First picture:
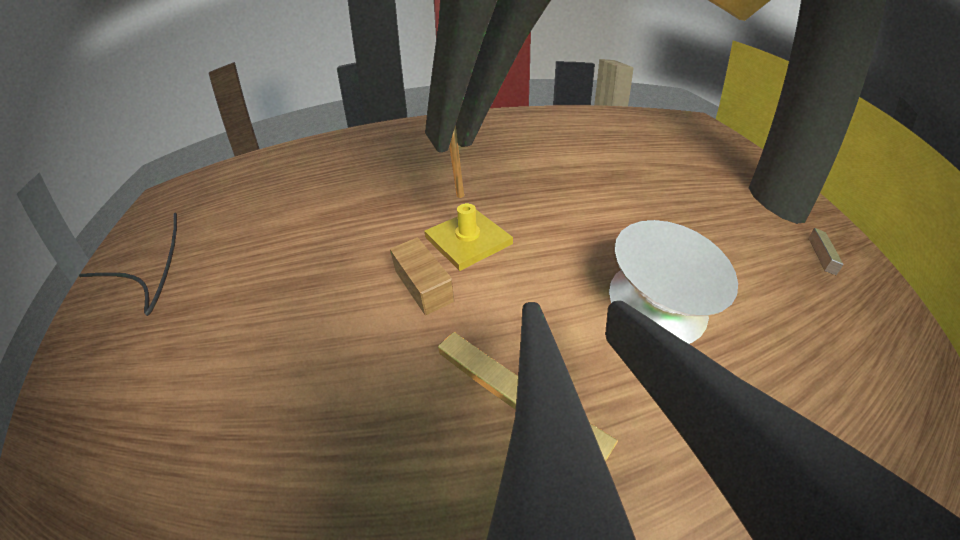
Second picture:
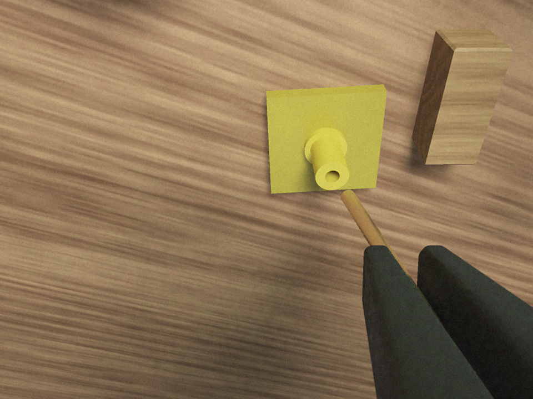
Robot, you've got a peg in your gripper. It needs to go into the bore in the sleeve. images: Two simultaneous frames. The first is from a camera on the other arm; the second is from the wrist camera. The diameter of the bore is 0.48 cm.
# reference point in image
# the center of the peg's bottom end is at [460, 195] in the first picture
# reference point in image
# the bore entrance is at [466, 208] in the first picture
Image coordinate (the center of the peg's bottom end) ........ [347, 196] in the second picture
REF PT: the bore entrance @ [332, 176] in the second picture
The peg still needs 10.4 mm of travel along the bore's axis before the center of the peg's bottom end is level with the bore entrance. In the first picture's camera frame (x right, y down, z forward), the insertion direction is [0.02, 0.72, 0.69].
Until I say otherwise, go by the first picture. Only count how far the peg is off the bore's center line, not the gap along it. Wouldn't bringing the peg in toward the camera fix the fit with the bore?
No

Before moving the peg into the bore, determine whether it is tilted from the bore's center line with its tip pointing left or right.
right

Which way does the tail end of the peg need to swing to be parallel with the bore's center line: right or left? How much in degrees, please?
right, 3°

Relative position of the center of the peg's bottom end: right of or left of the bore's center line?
left

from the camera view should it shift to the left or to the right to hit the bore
to the right

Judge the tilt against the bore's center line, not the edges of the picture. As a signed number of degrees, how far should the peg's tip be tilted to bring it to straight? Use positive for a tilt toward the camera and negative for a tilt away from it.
+11°
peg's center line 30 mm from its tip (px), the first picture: [454, 152]
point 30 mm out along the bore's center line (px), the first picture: [463, 162]
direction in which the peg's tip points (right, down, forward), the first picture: [0.06, 0.58, 0.82]
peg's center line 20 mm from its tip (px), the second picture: [370, 231]
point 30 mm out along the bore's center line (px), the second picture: [347, 238]
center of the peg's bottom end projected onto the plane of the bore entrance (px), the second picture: [342, 176]
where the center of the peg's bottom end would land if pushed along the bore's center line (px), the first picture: [461, 210]
